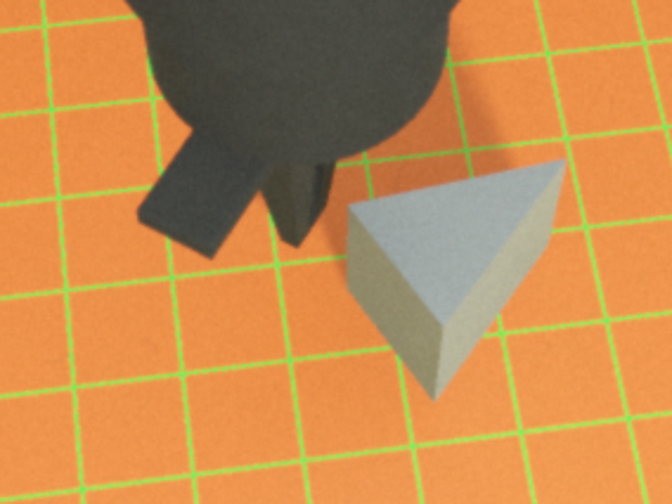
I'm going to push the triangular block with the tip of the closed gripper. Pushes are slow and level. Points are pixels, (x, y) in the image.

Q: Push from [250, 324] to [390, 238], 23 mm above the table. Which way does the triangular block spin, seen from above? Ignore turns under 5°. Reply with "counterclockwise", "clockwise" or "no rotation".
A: clockwise
